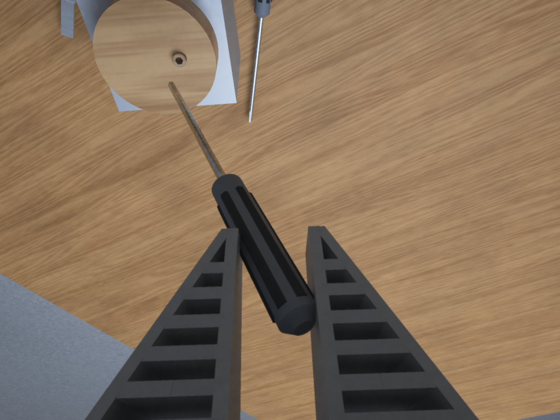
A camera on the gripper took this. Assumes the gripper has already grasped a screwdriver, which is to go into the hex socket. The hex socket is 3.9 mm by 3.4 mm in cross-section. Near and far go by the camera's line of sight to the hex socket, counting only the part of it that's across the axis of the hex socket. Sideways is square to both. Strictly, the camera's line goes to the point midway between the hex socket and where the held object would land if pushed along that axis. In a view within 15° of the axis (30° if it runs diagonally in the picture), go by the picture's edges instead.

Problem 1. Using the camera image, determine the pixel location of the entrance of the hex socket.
(179, 60)

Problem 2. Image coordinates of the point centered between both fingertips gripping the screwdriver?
(273, 241)

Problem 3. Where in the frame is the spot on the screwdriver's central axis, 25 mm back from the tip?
(184, 108)

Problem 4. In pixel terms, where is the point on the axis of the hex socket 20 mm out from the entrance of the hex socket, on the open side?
(172, 79)

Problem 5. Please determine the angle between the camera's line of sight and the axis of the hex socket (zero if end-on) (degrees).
26 degrees

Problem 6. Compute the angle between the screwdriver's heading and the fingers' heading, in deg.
25 degrees

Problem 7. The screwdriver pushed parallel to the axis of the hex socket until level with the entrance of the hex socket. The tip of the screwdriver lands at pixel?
(179, 60)

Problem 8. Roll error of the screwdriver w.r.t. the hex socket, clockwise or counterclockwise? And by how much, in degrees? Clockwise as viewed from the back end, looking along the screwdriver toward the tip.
Hard to tell from this view: somewhere between 24 degrees clockwise and 15 degrees counterclockwise. I'd look again from closer, or from another side.

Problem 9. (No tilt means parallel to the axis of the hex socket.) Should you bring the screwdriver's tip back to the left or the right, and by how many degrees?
The right, 18°

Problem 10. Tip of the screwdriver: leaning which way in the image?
Left

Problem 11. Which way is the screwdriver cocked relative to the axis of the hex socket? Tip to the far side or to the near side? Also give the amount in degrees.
far side, 12 degrees

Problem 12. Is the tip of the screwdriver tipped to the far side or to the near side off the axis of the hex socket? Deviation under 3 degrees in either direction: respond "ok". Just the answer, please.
far side

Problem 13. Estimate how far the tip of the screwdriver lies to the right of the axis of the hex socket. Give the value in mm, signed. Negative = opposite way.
0
